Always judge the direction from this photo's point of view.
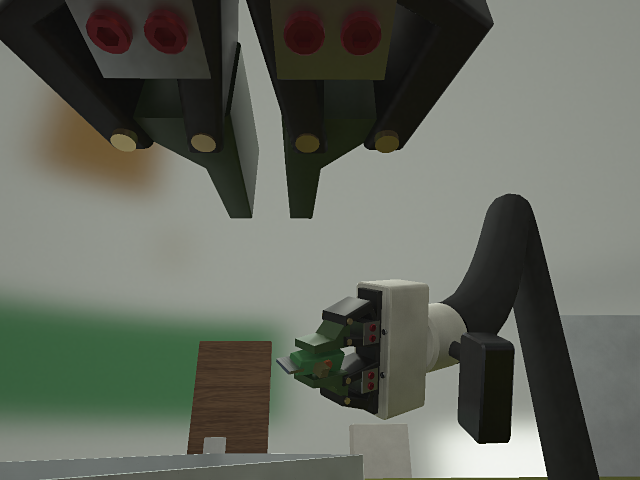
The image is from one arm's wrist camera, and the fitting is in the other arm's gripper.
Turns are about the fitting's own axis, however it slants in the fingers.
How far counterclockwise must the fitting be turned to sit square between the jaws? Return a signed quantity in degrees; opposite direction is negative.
19
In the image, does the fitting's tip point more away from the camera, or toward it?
Toward
